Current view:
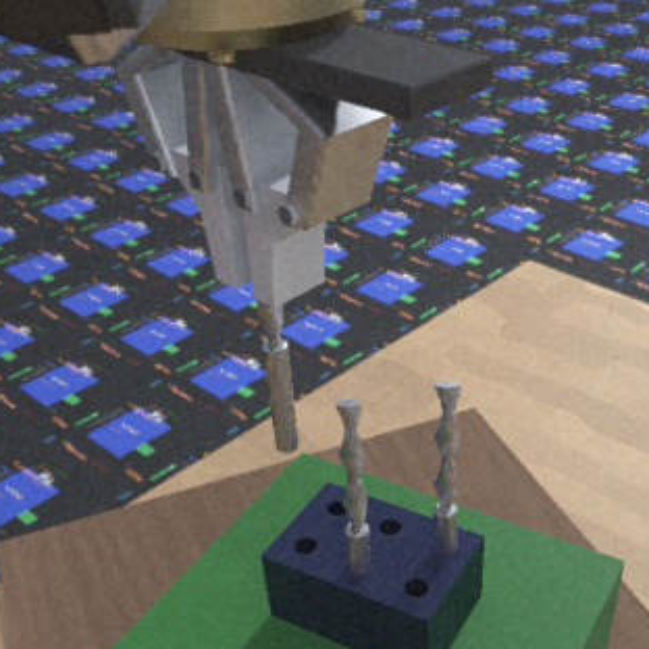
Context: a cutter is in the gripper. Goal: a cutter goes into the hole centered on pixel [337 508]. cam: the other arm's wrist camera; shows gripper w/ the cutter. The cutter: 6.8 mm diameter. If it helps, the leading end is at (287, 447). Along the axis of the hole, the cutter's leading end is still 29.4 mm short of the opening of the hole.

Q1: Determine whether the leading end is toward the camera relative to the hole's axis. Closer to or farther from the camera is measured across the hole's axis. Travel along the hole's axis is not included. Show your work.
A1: Leading end at (287, 447), hole at (337, 508)
Gap along the axis ≈ 29.4 mm
Pushed straight in, it lands at (297, 520)
Its miss has a component of 7.6 px toward the camera
Scale that way ≈ 2.12 px/mm
Offset = 7.6 / 2.12 = 3.6 mm
So: yes
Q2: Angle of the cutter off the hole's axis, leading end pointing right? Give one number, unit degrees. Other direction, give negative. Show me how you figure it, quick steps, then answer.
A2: Leading end at (287, 447)
30 mm back along its center line: (276, 361)
If it were straight, that would be at (276, 361)
The difference has a component of 0.0 px right
At about 3.68 px/mm, that's 0.0 / 3.68 = 0.0 mm
Its rear end leans asin(0.0 / 30) = 0° that way
So: 0
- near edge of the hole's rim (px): (338, 515)
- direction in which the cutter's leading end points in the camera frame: [0.02, 0.76, 0.65]
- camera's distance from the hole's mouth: 29.3 cm
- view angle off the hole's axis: 48°
